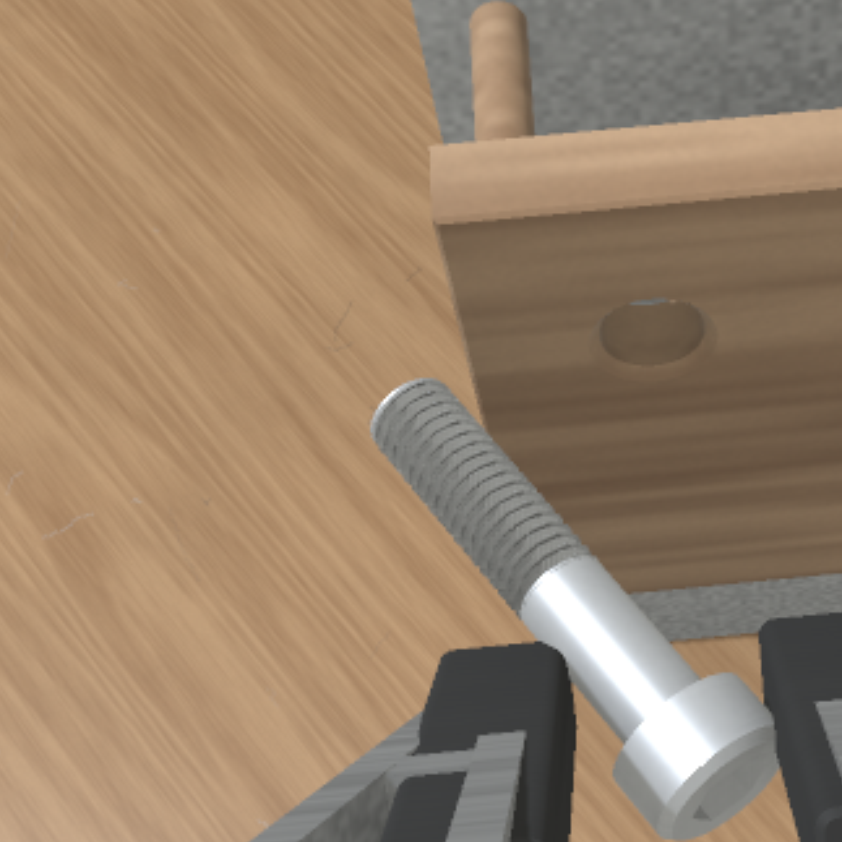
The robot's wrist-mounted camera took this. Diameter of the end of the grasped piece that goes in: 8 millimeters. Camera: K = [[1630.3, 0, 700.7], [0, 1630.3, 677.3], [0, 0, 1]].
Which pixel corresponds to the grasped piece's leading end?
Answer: (408, 412)

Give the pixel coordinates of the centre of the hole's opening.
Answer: (653, 341)

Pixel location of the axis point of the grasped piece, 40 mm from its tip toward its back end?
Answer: (693, 747)

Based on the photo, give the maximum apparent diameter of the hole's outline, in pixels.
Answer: 106 px

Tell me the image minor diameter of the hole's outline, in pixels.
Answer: 67 px

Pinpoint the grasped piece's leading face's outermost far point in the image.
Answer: (414, 440)

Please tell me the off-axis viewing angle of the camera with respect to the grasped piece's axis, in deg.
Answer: 54°

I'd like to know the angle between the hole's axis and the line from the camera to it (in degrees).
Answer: 52°

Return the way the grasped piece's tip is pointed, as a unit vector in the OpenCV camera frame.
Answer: [-0.61, -0.70, 0.38]

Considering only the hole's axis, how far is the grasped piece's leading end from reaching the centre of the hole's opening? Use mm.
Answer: 4 mm

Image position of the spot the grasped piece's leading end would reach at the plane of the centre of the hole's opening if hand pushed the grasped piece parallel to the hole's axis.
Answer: (407, 372)

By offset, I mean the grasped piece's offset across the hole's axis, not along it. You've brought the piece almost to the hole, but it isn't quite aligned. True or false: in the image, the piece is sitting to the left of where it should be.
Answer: True

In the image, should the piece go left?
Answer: No

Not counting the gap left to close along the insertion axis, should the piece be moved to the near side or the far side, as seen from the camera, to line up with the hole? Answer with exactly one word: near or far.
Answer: near

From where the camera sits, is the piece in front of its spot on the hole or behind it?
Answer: behind

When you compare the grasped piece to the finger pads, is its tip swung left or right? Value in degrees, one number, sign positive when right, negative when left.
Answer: -32

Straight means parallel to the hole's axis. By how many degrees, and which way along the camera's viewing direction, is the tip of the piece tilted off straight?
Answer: 4° away from the camera

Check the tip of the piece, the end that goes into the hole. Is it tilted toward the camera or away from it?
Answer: Away from it

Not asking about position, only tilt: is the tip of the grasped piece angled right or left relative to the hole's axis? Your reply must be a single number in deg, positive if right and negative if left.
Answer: -32
